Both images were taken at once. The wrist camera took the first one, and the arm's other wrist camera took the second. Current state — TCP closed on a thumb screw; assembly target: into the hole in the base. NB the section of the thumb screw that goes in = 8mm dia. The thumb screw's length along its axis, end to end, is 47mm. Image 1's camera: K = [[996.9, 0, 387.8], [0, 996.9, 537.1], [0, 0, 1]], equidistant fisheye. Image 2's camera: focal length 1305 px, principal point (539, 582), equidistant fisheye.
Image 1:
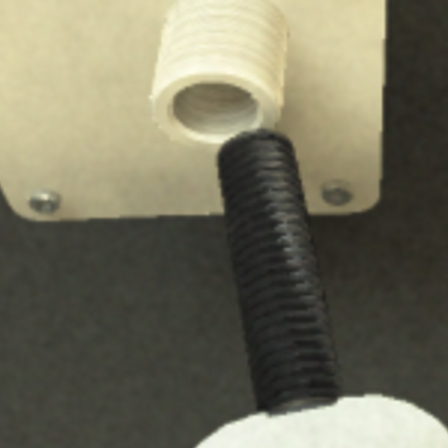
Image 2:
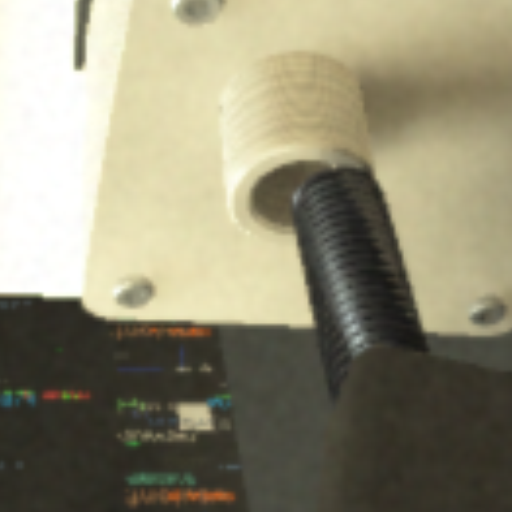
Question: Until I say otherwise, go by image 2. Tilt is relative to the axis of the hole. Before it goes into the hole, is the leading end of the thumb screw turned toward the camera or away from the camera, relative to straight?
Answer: away

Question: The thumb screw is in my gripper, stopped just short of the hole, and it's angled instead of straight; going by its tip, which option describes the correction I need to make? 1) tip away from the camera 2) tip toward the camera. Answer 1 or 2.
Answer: 2
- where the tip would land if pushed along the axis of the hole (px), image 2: (332, 167)
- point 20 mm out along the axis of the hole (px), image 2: (327, 385)
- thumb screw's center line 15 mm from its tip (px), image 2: (366, 318)

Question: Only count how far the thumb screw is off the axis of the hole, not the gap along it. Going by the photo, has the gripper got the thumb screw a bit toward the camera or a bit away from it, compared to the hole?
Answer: A bit toward the camera, 3.4 mm.

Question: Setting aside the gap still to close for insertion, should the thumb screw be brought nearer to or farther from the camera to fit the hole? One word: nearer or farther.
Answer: farther
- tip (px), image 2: (337, 201)

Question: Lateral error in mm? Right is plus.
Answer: 2.9 mm
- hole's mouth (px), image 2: (302, 198)
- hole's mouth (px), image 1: (215, 113)
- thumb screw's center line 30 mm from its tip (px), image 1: (304, 422)
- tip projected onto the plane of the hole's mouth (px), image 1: (257, 122)
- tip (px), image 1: (255, 152)

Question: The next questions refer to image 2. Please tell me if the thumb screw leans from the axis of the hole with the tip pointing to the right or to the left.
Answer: left

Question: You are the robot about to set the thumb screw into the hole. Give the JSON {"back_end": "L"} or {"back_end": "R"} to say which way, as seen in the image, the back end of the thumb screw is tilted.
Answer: {"back_end": "R"}
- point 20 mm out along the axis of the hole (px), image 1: (196, 281)

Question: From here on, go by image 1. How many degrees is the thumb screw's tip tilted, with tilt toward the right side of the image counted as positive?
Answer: -11°
